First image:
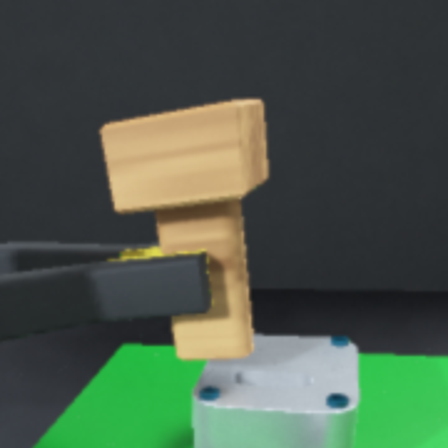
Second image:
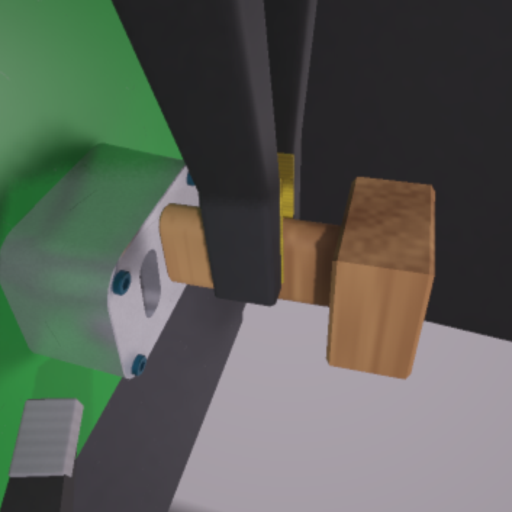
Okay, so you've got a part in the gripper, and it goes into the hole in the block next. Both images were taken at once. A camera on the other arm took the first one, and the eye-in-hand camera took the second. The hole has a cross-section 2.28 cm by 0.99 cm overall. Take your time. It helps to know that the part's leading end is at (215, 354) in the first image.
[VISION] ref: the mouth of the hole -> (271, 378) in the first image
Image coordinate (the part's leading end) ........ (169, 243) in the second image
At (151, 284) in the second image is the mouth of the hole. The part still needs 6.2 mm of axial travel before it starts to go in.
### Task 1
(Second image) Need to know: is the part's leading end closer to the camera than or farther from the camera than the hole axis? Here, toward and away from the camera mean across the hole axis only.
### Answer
Closer

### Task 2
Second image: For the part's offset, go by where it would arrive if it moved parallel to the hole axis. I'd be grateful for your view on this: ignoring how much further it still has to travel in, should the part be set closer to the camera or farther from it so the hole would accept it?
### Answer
farther

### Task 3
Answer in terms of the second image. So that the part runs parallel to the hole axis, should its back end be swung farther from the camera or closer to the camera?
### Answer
Farther

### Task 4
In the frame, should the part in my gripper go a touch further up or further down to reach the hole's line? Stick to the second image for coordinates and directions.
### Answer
down

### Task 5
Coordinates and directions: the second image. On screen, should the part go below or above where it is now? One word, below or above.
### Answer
below

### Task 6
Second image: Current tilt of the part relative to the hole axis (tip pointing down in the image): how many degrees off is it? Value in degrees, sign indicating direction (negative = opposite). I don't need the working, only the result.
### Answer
+4

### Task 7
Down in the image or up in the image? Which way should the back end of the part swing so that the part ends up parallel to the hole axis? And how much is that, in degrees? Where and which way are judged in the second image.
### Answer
Down, 4°
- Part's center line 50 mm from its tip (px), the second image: (375, 274)
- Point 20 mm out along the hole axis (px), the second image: (222, 302)
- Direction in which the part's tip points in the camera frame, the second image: [-0.97, -0.14, 0.18]
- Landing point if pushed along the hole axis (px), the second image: (146, 237)
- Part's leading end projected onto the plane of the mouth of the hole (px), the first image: (215, 374)

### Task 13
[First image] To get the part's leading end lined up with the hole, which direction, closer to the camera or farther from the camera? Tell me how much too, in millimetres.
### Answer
Closer, 3 mm

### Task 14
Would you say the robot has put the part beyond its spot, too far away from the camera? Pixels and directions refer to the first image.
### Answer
Yes

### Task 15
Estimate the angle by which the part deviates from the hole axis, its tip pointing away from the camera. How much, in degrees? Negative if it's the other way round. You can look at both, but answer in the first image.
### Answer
-1
